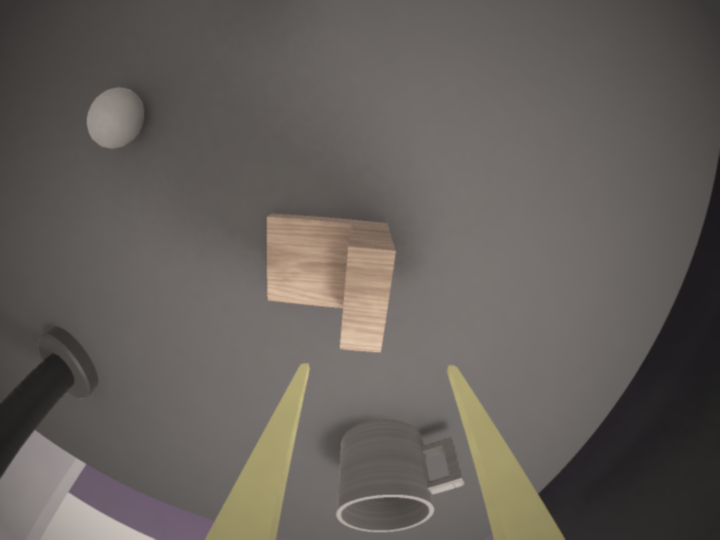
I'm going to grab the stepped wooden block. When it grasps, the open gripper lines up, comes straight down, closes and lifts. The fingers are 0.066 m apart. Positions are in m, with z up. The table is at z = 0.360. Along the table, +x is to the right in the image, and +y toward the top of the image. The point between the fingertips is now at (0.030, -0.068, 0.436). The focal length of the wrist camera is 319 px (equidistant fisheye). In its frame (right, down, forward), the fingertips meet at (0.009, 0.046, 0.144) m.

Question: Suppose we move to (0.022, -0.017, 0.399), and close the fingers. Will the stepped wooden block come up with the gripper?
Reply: Yes.

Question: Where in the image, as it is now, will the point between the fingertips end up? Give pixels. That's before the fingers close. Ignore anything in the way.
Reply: (362, 239)

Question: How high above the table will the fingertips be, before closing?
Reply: 0.039 m

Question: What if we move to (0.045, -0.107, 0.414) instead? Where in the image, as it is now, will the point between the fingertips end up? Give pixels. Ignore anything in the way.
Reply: (401, 394)

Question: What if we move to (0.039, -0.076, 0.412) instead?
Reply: (393, 350)
